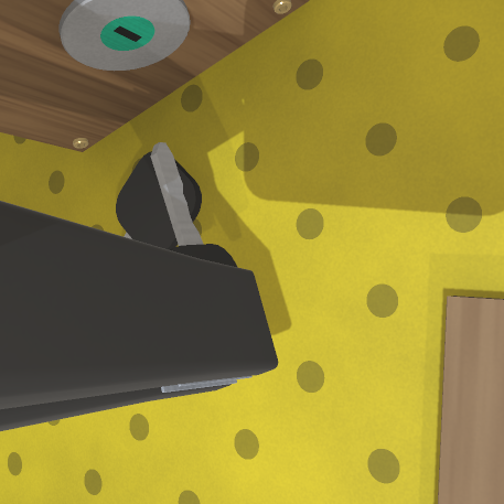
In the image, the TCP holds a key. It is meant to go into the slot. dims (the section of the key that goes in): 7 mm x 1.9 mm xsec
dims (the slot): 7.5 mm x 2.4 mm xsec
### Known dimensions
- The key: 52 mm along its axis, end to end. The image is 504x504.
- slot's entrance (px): [127, 34]
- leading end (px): [159, 144]
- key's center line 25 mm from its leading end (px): [191, 245]
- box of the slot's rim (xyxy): [112, 25, 142, 42]
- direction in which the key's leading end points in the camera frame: [-0.31, -0.94, 0.11]
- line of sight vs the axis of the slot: 55°
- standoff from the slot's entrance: 29.5 mm
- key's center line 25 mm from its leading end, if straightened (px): [187, 244]
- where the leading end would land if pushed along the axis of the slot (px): [129, 35]
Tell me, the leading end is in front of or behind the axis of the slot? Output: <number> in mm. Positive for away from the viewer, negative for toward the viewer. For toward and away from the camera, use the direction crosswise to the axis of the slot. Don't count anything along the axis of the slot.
0.6
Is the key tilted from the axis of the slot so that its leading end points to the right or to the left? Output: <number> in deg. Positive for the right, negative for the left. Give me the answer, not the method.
-2
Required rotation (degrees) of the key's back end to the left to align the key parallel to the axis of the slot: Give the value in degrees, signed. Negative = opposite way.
2
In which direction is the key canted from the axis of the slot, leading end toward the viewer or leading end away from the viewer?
toward
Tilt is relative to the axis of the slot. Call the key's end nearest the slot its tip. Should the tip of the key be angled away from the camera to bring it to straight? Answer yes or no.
yes
